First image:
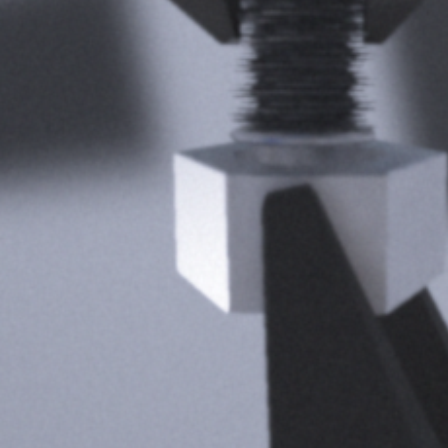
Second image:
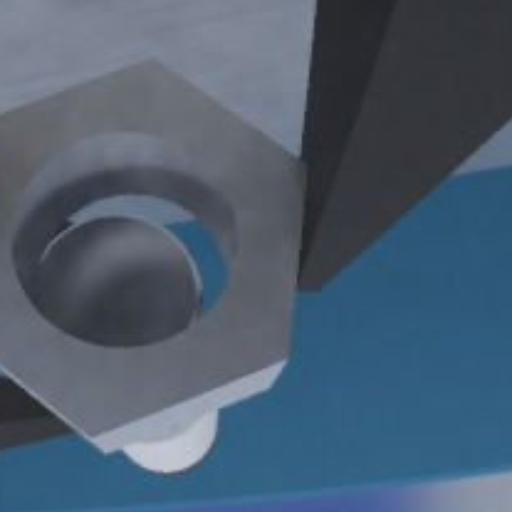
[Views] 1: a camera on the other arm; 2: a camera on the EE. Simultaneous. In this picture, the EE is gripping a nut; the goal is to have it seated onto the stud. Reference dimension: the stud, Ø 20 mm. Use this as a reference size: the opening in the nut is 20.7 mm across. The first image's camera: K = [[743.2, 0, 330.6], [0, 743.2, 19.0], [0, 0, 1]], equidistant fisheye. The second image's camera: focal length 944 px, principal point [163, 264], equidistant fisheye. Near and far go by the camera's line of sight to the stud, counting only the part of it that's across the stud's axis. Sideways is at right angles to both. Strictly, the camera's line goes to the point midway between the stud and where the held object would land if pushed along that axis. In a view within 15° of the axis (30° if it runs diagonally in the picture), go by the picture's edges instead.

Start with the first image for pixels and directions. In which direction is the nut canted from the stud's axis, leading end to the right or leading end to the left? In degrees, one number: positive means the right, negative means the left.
0
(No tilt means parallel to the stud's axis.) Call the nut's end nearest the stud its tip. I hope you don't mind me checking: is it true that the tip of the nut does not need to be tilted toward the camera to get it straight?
Yes
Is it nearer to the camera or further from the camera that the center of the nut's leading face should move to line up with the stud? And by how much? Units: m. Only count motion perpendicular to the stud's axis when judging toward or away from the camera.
0.0020 m nearer
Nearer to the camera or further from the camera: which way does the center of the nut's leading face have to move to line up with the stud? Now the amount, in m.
0.0020 m nearer
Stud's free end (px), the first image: [302, 140]
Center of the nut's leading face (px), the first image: [309, 153]
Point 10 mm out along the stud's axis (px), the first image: [303, 215]
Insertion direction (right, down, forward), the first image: [0.00, -1.00, 0.08]
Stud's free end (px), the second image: [113, 294]
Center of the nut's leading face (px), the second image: [131, 284]
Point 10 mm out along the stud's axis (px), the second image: [103, 268]
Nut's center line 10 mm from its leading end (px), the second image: [127, 258]
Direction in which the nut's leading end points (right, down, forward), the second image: [0.01, 0.28, 0.96]
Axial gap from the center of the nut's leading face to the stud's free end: 0.0019 m
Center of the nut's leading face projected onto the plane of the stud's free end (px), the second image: [133, 288]
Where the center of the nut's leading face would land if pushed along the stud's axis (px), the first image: [309, 139]
